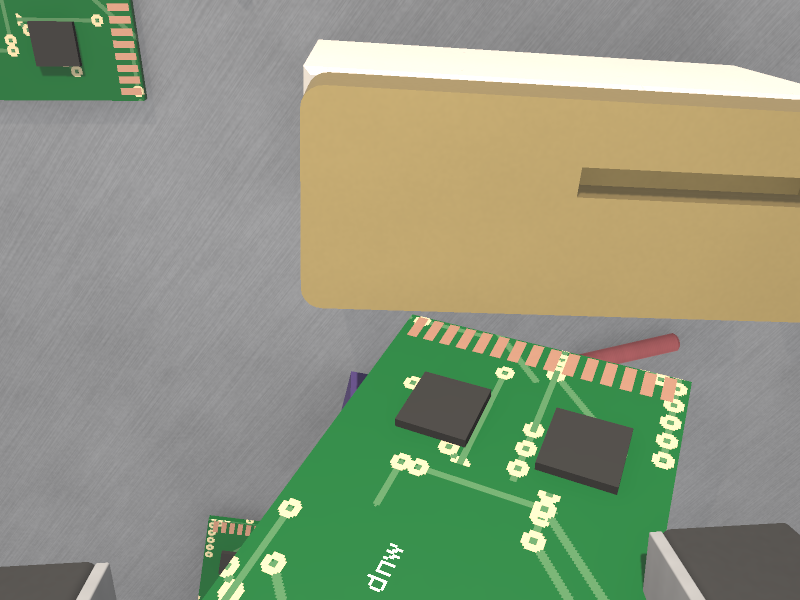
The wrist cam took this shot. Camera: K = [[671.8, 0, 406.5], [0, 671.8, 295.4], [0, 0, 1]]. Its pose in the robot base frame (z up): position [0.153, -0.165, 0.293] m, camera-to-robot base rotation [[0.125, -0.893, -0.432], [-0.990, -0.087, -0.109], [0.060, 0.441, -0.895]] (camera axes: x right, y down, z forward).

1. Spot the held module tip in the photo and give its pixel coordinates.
(541, 349)

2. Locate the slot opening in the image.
(705, 188)

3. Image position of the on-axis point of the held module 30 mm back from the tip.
(438, 575)

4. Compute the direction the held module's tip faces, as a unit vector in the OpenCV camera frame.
[0.42, -0.54, 0.73]

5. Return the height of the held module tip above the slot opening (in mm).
18.7 mm

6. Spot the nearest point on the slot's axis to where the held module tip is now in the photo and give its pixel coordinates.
(786, 240)

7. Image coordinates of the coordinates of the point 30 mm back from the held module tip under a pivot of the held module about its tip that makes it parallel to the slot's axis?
(640, 562)

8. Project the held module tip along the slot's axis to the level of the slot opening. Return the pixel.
(508, 280)

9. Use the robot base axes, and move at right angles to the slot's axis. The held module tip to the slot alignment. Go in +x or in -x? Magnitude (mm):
+x, 15.6 mm

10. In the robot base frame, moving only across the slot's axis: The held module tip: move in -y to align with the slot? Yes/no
Yes

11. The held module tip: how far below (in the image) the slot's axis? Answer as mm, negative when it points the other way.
12.5

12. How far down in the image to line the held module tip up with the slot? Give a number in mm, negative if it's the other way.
-12.5

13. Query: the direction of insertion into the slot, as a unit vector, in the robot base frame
[0.00, 0.00, -1.00]

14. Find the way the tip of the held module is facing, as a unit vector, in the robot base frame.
[0.22, -0.45, -0.87]

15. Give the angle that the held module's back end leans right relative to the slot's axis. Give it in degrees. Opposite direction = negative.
-28

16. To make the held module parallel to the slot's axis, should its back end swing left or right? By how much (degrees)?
Right, 28°

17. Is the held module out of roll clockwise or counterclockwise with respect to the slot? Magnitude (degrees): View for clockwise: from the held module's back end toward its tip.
Counterclockwise, 4°

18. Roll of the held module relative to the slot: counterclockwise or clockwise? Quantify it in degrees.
Counterclockwise, 4°

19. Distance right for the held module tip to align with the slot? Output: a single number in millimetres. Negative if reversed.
25.2

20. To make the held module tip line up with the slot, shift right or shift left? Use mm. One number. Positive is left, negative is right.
-25.2

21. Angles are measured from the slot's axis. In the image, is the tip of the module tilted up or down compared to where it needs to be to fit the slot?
up

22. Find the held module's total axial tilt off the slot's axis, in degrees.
30°
